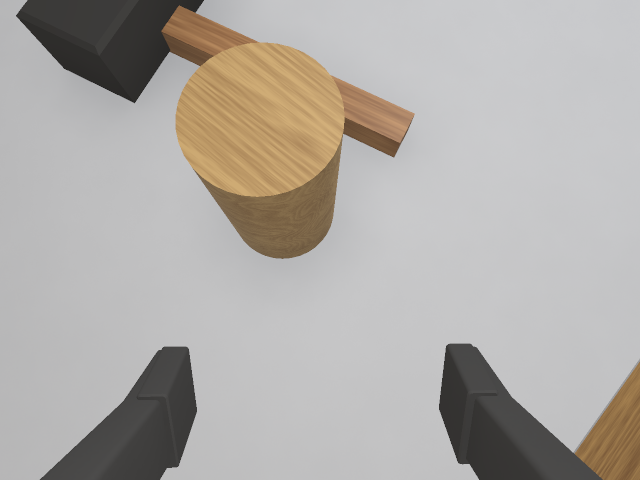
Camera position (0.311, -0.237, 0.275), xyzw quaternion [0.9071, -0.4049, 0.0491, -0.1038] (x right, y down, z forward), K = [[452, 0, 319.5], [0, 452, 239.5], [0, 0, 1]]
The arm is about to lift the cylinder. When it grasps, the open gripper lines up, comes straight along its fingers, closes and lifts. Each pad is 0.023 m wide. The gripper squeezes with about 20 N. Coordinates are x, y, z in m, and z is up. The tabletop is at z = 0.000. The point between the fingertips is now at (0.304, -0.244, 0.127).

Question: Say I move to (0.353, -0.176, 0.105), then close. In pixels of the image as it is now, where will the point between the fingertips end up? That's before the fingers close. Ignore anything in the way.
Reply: (274, 163)

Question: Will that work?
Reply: Yes.

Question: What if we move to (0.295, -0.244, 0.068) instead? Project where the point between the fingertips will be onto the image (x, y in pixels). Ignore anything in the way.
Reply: (304, 384)

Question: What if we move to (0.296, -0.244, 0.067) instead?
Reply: (305, 383)

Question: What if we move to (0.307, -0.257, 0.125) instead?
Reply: (354, 397)

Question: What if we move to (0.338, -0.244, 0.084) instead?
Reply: (372, 307)

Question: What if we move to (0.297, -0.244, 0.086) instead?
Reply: (307, 384)

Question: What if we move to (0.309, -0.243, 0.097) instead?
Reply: (325, 361)

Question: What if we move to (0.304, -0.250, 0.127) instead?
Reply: (332, 392)
